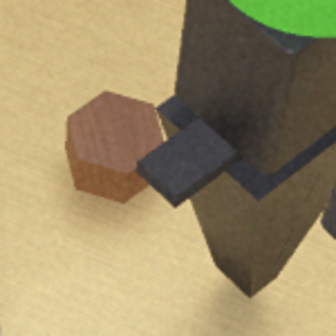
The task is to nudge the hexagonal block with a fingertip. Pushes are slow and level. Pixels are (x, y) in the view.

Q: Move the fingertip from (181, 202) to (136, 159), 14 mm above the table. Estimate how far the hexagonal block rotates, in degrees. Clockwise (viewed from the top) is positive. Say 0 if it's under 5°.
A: 0
